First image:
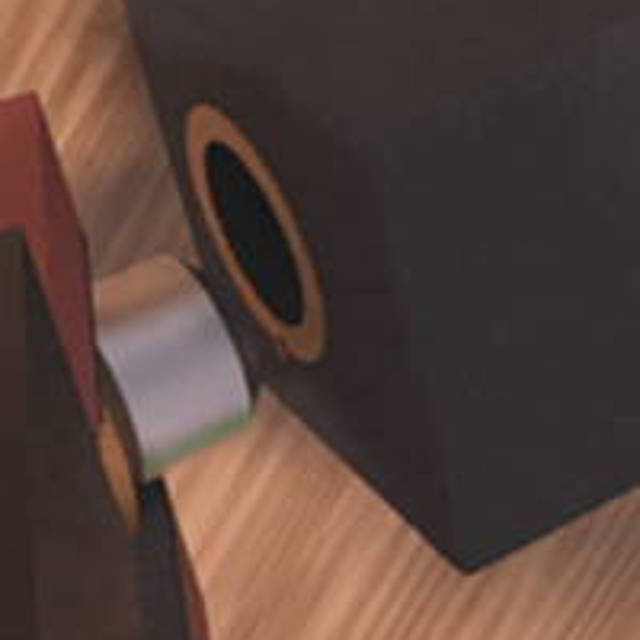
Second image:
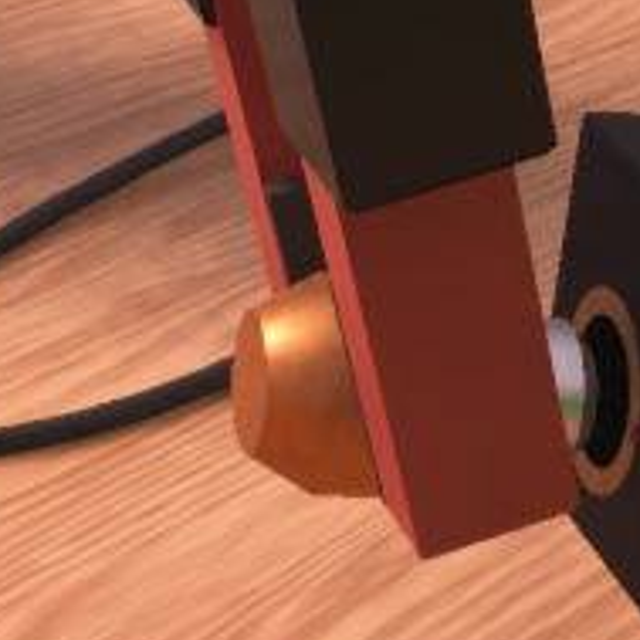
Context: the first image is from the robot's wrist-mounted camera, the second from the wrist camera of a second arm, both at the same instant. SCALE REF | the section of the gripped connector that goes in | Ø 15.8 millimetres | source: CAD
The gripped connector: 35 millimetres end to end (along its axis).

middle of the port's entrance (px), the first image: (253, 234)
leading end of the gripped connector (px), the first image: (226, 334)
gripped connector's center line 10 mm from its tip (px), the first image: (115, 385)
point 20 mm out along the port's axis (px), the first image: (27, 339)
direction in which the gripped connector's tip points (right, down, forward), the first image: [0.87, -0.39, 0.30]
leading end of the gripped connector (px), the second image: (578, 395)
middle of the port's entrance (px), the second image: (601, 391)
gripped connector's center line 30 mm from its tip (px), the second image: (299, 384)
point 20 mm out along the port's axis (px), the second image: (423, 391)
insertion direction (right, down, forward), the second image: [0.93, -0.05, 0.37]
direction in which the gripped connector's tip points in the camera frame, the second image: [0.93, -0.01, 0.36]
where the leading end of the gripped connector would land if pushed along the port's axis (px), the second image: (624, 395)
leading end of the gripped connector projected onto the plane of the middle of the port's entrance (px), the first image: (282, 307)
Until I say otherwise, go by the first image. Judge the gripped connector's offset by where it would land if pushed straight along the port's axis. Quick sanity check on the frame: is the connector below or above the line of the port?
Below
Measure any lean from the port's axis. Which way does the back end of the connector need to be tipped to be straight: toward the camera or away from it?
The back end needs to be tipped away from the camera.
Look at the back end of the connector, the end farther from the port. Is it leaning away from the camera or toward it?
Toward it
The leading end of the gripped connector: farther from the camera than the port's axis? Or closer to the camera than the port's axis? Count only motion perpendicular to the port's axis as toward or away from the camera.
farther
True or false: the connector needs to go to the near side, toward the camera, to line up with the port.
True
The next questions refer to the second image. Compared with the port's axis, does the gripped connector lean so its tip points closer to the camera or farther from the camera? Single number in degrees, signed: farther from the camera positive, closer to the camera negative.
-1
